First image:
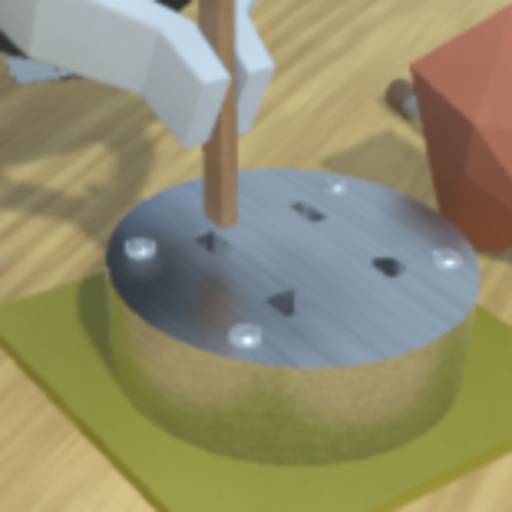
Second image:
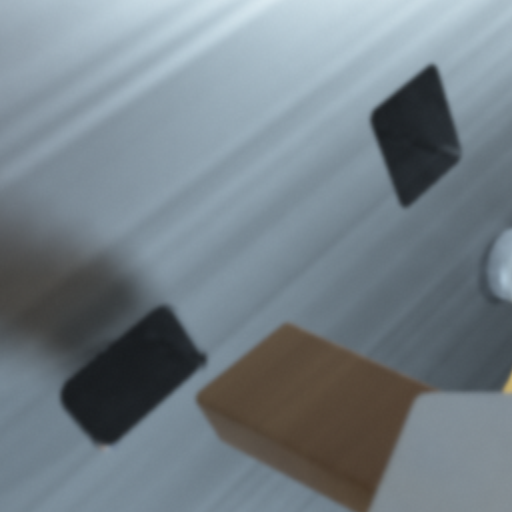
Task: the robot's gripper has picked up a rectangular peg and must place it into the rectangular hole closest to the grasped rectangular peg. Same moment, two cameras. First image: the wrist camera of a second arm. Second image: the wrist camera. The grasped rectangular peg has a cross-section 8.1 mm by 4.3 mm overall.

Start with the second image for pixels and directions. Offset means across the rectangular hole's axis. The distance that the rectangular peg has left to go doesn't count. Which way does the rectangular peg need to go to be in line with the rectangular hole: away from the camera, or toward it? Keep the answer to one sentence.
It needs to go toward the camera.
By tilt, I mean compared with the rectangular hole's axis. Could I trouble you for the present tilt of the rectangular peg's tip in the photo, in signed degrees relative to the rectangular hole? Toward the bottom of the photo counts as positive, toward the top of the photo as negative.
-2.8°
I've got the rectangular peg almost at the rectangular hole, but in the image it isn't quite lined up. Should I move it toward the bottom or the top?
bottom
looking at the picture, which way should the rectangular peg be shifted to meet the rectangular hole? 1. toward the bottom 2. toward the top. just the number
1
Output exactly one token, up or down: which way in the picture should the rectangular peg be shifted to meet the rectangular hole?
down
